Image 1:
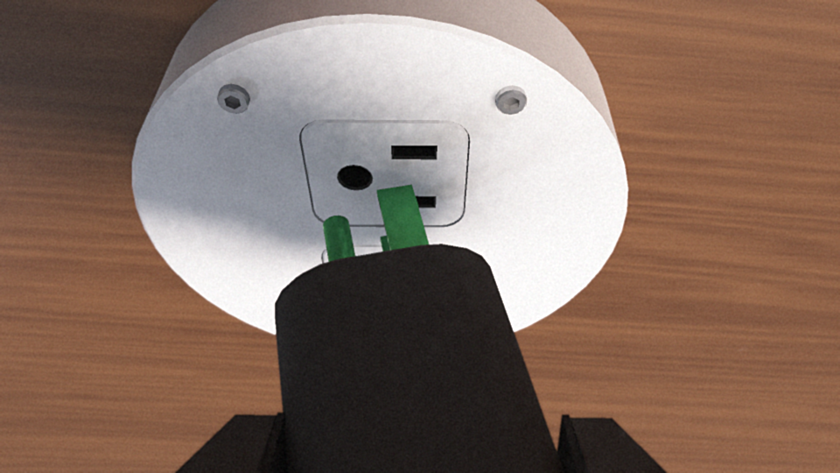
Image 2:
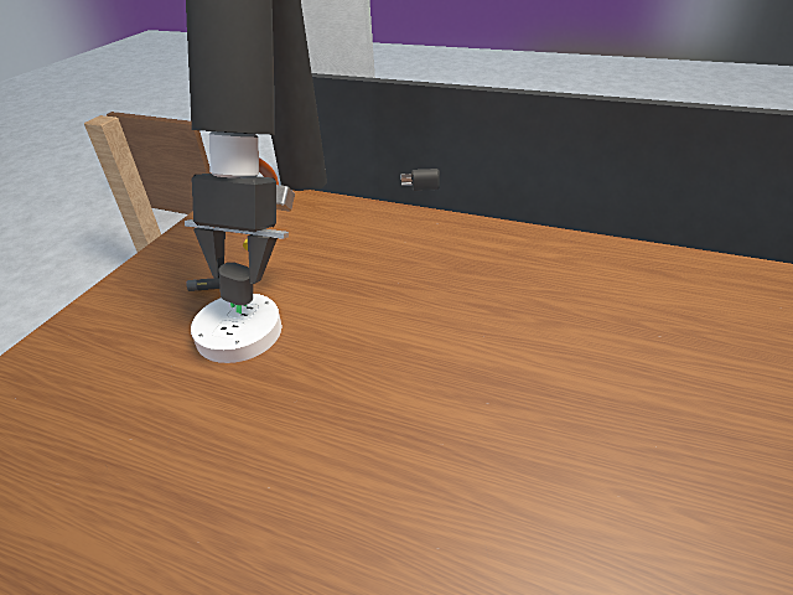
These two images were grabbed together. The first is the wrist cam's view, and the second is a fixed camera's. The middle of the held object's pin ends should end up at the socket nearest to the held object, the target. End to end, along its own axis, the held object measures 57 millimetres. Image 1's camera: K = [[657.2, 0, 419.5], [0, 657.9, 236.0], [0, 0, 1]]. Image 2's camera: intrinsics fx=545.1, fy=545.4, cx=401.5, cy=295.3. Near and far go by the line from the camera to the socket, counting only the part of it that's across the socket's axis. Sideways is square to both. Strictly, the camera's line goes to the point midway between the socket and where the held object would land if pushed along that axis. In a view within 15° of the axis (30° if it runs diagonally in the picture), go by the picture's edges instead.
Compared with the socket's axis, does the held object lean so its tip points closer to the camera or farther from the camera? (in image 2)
farther
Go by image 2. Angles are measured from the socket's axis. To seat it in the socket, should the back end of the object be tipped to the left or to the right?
left
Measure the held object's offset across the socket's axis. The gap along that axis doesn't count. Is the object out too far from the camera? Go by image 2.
No
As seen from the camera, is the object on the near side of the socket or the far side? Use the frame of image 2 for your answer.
near
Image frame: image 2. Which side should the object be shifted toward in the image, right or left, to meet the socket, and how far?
Right, 5.0 mm
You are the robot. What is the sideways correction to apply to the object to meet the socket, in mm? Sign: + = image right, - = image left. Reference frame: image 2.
+5.0 mm
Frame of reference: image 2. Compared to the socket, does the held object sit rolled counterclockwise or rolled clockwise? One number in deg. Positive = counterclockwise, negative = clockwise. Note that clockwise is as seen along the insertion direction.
0.0
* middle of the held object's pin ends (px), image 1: (367, 217)
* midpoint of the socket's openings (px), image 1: (386, 178)
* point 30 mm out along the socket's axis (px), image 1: (378, 314)
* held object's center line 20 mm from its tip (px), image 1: (387, 306)
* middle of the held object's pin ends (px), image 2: (237, 308)
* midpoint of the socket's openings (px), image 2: (243, 310)
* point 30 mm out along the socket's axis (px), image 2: (237, 290)
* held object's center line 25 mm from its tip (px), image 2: (236, 292)
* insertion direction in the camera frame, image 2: [0.04, 0.78, 0.62]
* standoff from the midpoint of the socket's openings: 6.3 mm
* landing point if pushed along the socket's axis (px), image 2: (238, 312)
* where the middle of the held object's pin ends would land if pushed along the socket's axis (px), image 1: (369, 192)
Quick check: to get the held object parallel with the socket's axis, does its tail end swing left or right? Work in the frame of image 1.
left
